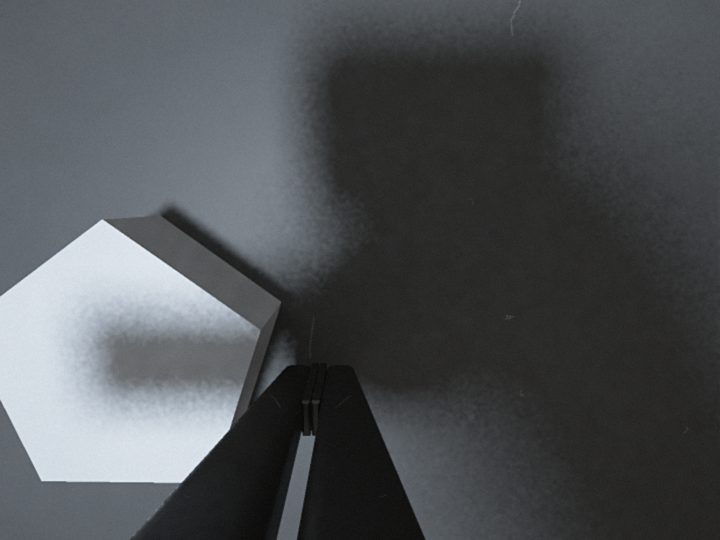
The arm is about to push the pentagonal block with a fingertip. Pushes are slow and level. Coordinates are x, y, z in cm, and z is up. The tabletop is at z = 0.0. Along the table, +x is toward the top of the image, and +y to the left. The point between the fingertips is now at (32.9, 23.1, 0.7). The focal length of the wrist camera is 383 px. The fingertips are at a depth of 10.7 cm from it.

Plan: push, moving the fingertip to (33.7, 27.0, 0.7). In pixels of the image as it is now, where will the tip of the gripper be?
(176, 349)

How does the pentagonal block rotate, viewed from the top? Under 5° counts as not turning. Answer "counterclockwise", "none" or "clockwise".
none
